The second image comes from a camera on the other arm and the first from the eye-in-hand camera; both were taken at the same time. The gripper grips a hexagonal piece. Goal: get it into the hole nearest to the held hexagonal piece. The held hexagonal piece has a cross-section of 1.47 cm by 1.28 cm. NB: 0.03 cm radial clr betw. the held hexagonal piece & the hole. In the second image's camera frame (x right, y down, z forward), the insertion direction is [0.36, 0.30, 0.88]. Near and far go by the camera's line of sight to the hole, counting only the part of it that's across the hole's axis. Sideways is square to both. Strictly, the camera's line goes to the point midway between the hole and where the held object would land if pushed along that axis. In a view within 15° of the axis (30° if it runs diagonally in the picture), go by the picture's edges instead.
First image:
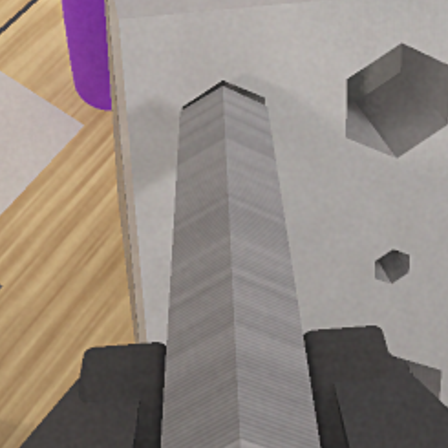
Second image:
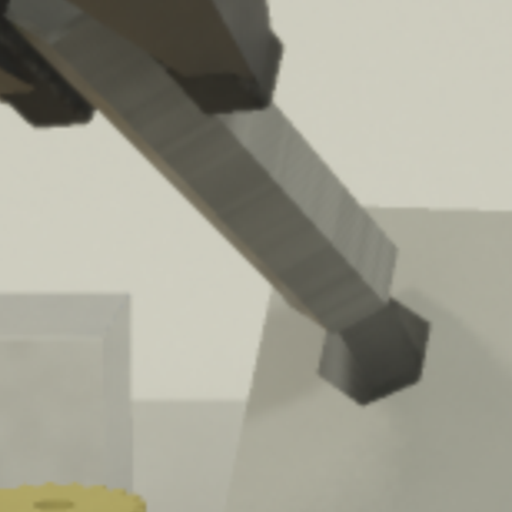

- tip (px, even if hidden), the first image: (224, 129)
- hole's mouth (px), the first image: (224, 124)
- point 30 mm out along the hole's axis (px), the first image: (266, 226)
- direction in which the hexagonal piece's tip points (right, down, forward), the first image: [-0.10, -0.37, 0.93]
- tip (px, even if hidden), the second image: (346, 281)
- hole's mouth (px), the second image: (373, 349)
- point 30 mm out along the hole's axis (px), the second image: (308, 242)
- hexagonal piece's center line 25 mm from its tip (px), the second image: (256, 182)
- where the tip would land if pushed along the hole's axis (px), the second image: (367, 315)
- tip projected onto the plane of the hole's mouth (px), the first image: (213, 100)
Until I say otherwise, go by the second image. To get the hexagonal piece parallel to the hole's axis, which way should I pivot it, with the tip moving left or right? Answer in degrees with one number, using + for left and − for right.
7
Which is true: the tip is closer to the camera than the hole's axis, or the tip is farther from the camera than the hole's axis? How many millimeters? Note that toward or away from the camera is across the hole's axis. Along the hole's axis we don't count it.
4.5 mm farther
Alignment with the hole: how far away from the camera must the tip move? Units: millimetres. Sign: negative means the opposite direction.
-4.5
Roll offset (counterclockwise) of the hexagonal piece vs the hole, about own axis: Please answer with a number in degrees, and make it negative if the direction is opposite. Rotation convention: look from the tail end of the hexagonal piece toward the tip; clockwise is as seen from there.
0
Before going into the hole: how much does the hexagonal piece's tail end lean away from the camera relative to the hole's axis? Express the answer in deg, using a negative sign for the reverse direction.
6
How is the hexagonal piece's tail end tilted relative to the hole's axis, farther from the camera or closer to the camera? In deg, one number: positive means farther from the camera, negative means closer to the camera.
6
